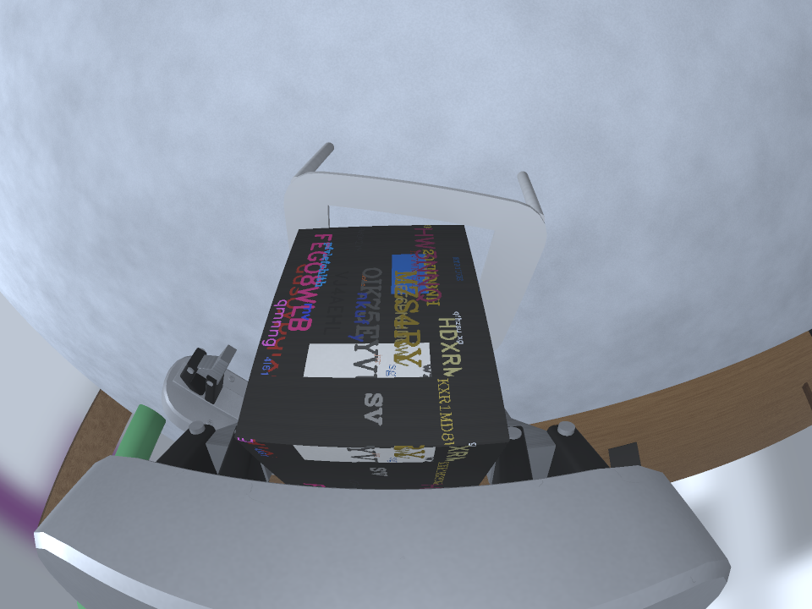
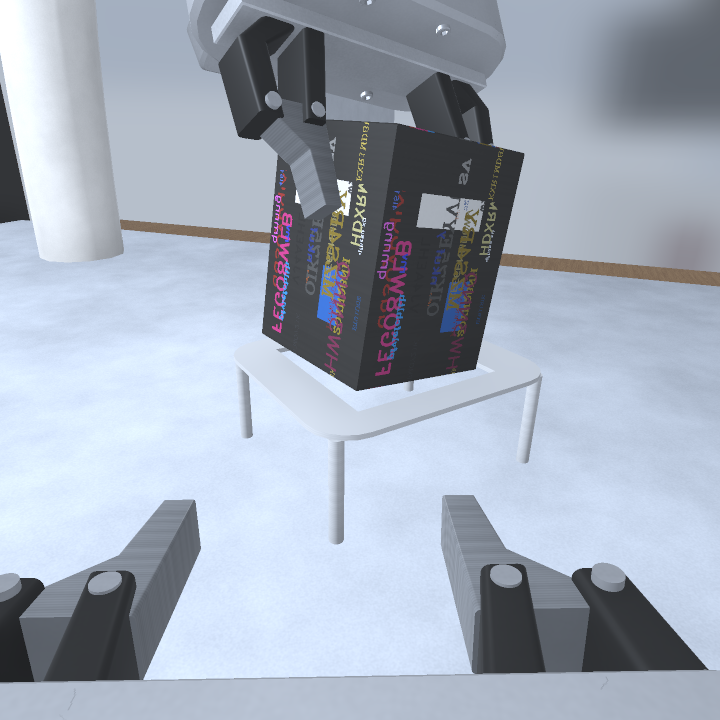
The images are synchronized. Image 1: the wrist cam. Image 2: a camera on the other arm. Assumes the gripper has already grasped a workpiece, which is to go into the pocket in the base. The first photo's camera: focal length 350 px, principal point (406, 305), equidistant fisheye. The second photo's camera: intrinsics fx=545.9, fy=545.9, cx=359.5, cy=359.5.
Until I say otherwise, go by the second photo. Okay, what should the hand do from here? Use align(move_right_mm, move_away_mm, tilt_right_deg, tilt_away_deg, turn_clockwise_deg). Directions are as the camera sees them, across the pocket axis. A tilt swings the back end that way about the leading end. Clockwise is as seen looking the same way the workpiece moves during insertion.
align(5.5, 4.2, -7, -4, 6)

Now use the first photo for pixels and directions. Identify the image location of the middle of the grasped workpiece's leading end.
(384, 286)

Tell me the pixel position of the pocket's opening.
(403, 280)

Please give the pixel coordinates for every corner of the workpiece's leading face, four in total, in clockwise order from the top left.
(298, 228), (463, 224), (450, 331), (325, 333)

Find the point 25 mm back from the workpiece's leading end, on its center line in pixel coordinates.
(382, 335)

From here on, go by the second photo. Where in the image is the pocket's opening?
(381, 359)

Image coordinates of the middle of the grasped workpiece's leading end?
(367, 351)

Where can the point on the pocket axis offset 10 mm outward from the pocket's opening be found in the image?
(382, 335)

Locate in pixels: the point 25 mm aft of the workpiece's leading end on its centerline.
(377, 287)

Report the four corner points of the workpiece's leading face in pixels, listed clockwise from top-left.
(261, 333), (375, 324), (475, 369), (356, 391)

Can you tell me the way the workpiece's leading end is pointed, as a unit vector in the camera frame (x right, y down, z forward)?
[-0.14, 0.93, 0.33]

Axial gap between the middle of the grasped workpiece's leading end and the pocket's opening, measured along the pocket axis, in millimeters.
5 mm

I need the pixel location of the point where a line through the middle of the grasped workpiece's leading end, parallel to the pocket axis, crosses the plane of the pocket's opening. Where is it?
(367, 363)

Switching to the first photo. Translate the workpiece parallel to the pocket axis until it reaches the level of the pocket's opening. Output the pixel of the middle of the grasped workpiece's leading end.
(386, 278)
